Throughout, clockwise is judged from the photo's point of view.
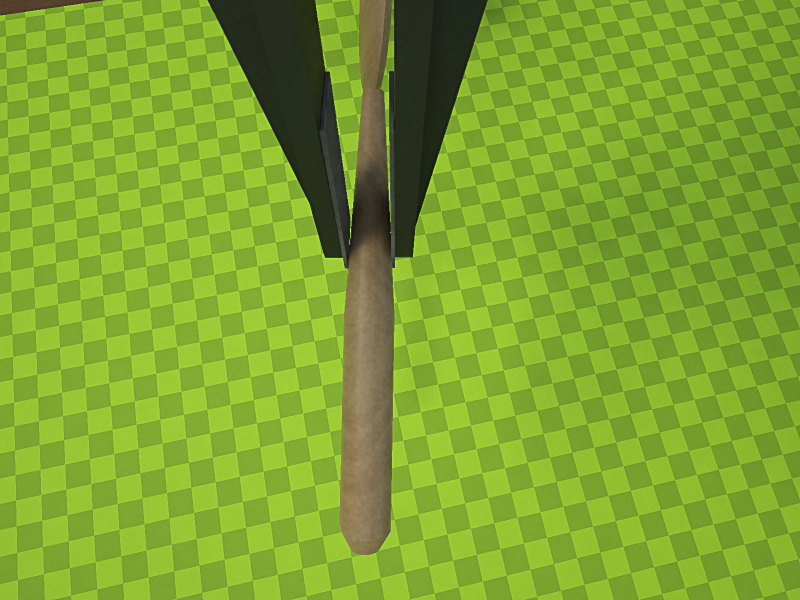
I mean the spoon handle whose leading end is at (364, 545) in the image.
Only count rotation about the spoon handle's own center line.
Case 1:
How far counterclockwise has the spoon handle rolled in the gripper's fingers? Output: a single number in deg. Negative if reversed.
12

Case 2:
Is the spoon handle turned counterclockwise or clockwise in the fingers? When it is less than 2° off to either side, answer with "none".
Counterclockwise
